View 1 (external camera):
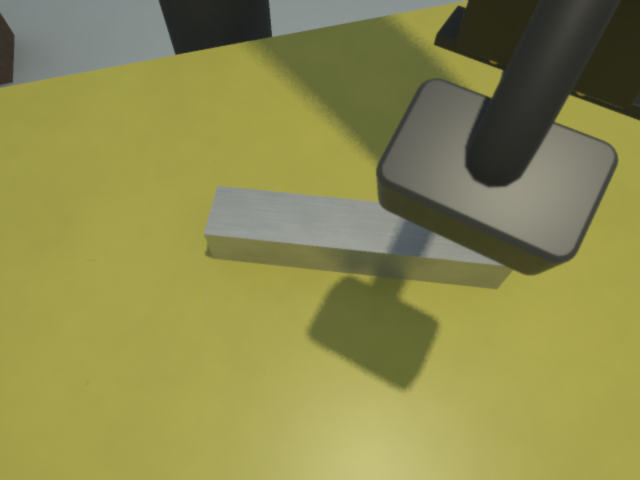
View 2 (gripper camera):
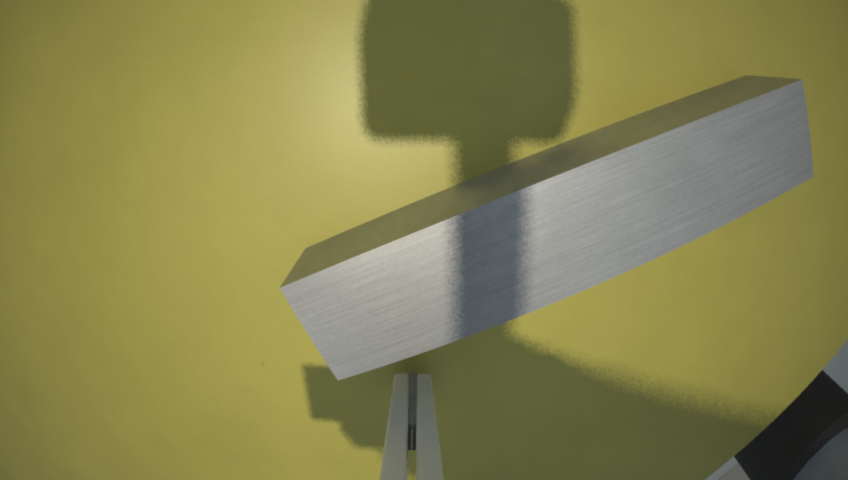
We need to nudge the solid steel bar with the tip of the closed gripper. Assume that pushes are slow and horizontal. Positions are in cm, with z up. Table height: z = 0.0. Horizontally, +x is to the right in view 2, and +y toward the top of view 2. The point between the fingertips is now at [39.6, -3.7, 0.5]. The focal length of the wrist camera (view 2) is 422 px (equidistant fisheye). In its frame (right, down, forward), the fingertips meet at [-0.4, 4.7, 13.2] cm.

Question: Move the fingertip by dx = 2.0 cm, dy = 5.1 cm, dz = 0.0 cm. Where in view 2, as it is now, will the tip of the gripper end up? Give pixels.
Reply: [484, 235]

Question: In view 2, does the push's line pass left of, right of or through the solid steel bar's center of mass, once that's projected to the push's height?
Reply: Left of it

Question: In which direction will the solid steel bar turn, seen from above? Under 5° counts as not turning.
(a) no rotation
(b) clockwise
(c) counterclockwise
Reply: b

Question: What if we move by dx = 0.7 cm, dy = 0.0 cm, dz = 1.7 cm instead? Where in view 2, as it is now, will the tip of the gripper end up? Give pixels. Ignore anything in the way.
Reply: [434, 420]

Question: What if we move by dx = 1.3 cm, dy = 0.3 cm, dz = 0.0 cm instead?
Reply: [452, 377]
